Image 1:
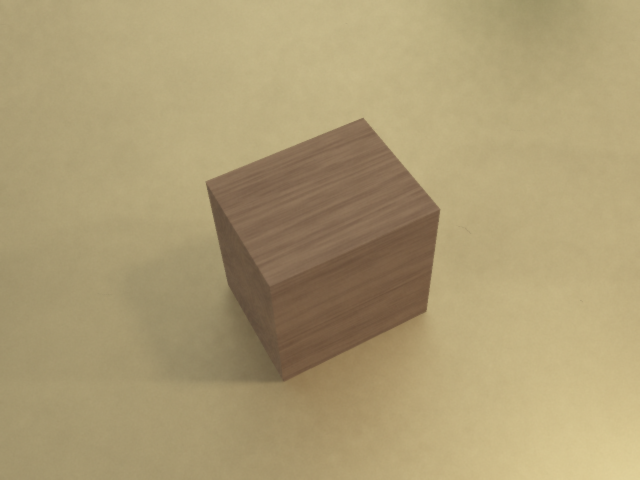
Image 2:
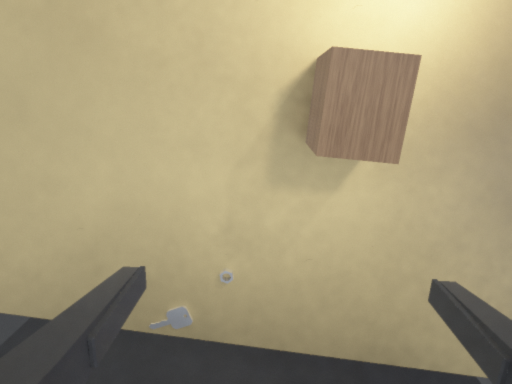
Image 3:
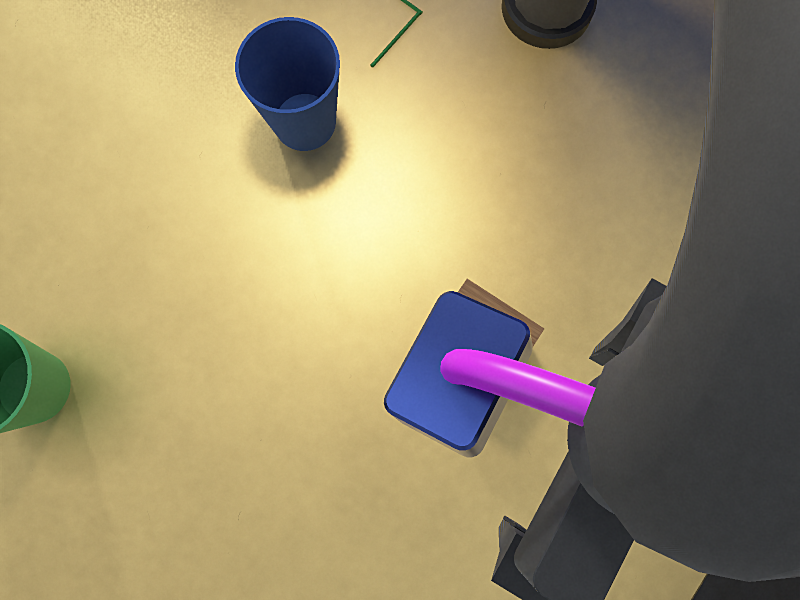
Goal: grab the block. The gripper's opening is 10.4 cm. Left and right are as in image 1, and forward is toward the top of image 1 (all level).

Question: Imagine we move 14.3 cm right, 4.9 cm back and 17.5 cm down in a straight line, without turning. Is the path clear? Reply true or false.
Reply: false
